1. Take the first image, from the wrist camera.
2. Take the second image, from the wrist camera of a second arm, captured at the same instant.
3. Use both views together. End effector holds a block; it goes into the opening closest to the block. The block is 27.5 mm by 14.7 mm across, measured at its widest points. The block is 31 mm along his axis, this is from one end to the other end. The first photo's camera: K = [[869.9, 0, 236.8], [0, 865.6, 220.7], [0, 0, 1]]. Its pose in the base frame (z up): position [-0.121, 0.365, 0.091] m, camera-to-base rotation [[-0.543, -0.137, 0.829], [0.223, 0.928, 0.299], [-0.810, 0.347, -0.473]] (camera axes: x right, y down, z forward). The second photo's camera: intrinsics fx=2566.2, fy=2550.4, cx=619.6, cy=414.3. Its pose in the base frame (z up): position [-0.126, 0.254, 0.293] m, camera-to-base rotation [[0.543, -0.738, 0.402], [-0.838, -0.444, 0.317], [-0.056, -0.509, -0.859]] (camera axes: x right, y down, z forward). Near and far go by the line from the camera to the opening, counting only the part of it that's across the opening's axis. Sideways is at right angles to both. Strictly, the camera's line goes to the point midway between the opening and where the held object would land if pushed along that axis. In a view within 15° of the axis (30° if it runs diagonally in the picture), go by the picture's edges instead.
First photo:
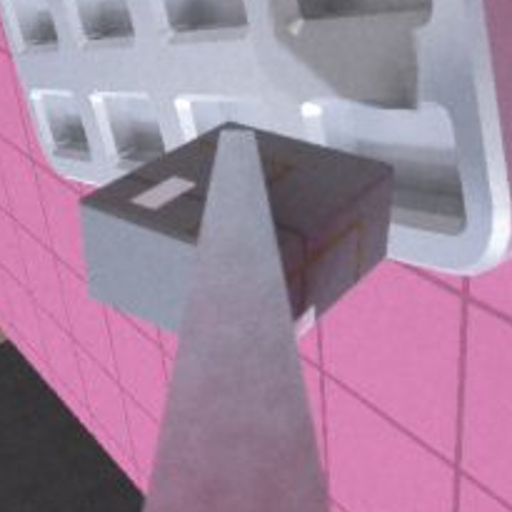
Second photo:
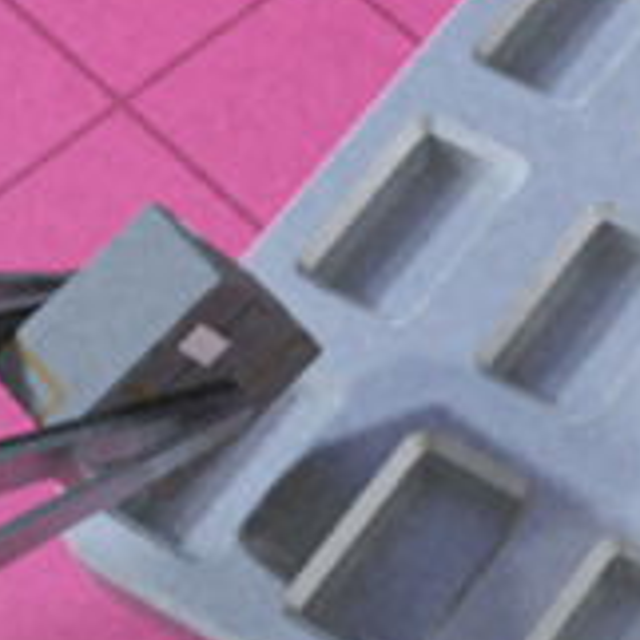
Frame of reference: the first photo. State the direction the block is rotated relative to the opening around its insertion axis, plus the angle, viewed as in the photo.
clockwise, 17°
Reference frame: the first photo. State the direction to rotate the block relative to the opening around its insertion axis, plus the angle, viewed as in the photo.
counterclockwise, 17°
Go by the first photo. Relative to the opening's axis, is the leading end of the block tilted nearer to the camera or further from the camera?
further
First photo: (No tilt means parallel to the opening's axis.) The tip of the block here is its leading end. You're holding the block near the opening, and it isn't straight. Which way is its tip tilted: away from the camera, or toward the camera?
away
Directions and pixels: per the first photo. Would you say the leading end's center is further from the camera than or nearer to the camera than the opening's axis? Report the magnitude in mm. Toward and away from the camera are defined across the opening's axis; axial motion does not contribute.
further, 0.8 mm
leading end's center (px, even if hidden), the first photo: (305, 186)
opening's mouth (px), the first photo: (377, 162)
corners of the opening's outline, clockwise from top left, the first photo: (309, 109), (440, 115), (457, 224), (328, 200)
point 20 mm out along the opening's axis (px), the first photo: (271, 208)
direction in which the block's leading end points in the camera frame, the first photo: [0.58, -0.39, 0.72]
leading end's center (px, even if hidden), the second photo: (213, 390)
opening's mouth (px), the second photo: (224, 445)
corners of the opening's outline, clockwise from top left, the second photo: (242, 340), (337, 392), (205, 556), (108, 500)
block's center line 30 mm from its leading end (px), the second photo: (108, 324)
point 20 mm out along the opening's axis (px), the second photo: (193, 364)
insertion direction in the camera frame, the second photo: [0.06, 0.51, 0.86]
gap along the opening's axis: 13.0 mm
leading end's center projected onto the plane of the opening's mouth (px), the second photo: (233, 441)
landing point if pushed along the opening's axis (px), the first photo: (372, 158)
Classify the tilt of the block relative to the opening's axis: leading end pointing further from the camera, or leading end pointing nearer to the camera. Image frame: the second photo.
further
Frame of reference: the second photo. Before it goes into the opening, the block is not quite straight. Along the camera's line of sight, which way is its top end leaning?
Toward the camera
